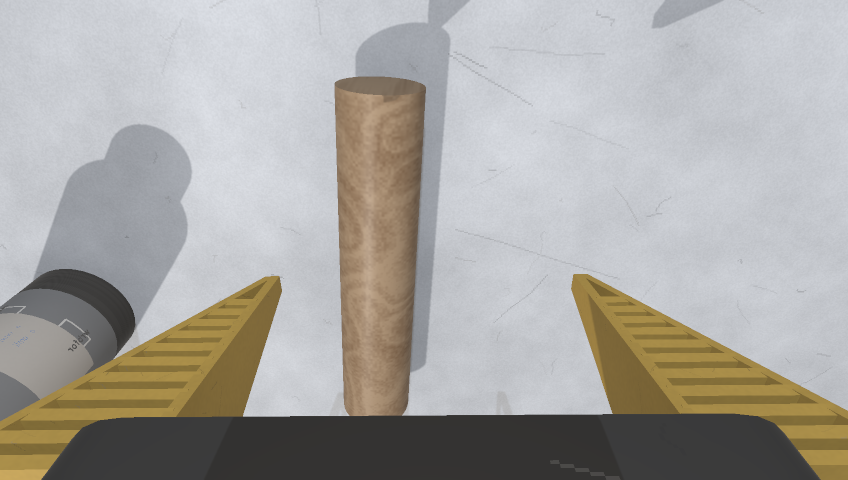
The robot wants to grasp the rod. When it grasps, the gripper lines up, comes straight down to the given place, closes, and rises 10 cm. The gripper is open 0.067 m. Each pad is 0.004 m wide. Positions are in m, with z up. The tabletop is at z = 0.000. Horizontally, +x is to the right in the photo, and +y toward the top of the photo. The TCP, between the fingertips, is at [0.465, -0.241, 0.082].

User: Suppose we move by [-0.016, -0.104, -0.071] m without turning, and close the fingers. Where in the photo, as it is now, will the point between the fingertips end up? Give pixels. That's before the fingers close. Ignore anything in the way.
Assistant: [389, 387]

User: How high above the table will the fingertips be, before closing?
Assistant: 0.011 m

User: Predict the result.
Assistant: It's held firmly, and lifts cleanly.

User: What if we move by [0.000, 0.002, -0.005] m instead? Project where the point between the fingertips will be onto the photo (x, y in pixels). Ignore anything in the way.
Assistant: [426, 265]

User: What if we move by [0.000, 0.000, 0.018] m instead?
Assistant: [426, 334]

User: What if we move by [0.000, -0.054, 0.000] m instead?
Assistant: [425, 442]

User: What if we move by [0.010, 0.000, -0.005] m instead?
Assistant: [469, 271]

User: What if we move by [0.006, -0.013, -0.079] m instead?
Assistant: [442, 197]

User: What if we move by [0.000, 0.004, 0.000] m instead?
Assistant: [426, 267]

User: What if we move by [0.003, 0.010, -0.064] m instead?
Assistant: [433, 153]

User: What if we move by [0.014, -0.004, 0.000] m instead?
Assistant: [484, 296]
